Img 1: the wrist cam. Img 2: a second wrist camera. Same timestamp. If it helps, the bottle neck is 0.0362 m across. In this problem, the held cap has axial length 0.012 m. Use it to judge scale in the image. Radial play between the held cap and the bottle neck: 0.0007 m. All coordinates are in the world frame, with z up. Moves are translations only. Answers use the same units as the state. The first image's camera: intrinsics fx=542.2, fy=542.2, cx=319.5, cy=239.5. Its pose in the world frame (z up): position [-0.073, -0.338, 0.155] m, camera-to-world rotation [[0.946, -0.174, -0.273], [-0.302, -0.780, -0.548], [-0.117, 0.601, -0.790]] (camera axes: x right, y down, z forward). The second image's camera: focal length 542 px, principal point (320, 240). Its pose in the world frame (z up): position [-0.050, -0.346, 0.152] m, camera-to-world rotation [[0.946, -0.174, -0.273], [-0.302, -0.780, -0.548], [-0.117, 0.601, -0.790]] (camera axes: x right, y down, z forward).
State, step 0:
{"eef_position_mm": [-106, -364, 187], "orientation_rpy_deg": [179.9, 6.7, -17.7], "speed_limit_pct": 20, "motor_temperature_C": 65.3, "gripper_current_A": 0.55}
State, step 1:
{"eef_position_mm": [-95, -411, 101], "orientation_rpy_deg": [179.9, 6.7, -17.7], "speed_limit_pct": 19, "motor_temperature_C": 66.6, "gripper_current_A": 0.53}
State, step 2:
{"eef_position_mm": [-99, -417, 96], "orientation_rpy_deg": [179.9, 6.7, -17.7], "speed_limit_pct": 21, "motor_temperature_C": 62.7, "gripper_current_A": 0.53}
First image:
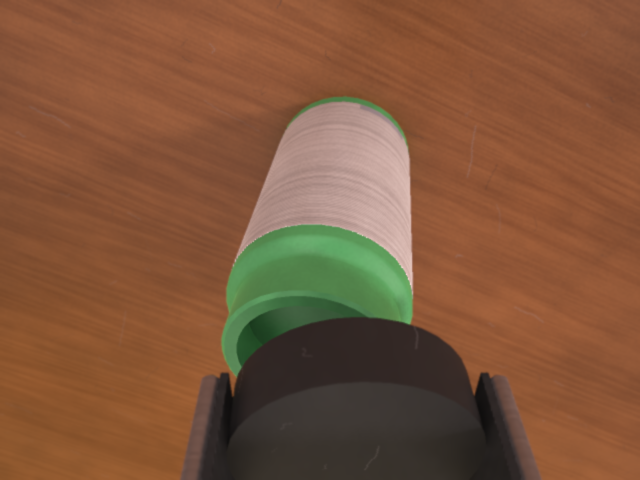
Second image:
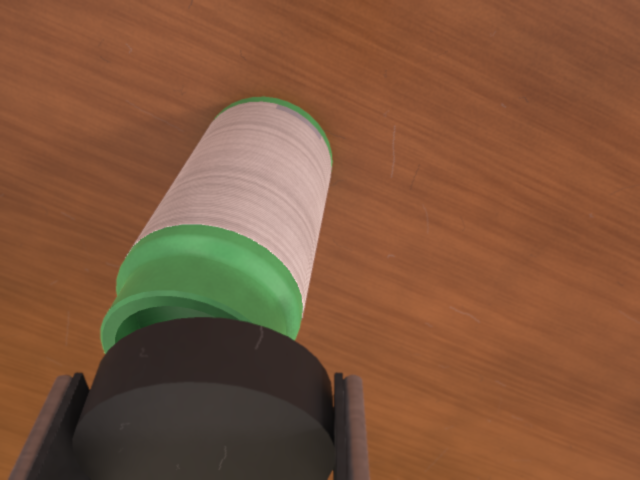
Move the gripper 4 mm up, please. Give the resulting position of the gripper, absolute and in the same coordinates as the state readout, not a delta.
[-99, -417, 100]
